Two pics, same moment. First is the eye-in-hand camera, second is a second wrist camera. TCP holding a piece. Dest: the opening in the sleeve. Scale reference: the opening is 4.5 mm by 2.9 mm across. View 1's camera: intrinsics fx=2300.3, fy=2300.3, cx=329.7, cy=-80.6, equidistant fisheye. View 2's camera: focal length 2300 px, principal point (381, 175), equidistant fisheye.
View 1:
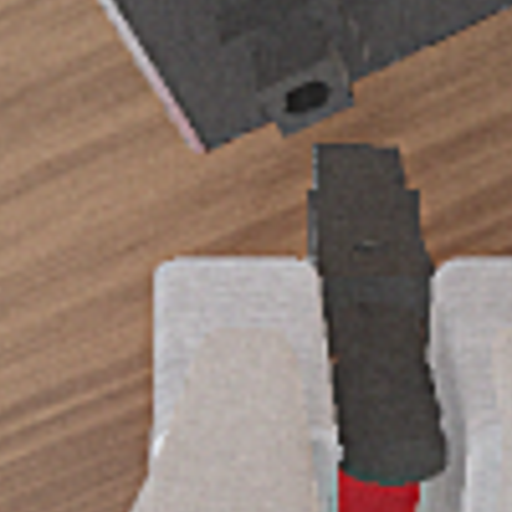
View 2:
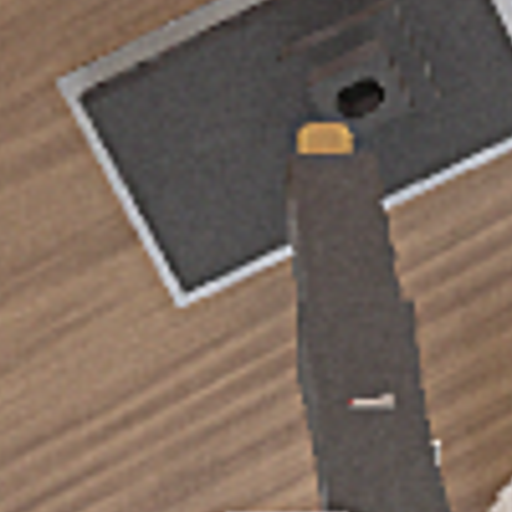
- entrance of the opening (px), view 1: (306, 98)
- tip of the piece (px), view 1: (354, 159)
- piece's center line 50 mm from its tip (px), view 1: (374, 320)
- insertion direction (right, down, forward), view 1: [-0.12, -0.45, 0.89]
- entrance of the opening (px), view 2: (359, 98)
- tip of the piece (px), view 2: (323, 136)
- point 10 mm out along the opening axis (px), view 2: (358, 124)
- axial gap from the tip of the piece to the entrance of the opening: 11.4 mm
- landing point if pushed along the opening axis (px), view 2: (326, 105)
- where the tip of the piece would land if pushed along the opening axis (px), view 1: (337, 91)
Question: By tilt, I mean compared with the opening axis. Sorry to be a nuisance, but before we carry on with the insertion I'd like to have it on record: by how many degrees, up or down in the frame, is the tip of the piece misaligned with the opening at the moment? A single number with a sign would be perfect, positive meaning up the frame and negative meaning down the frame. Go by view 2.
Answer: +21°
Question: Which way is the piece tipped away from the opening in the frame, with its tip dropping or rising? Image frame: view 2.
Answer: rising
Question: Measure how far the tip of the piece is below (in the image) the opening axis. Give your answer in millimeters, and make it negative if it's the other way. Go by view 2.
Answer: 0.6
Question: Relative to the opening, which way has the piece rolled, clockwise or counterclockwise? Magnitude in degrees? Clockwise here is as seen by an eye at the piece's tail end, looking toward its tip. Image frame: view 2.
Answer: clockwise, 28°
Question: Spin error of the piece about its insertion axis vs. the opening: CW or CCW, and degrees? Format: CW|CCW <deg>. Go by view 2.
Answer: CW 28
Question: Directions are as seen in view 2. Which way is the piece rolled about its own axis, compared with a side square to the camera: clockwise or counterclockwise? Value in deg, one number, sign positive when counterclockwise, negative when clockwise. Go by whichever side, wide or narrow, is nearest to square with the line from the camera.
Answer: -9
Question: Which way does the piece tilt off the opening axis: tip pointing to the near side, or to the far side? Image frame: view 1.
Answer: far side
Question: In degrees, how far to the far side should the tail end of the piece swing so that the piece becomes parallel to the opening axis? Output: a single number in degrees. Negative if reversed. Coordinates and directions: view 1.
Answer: 22
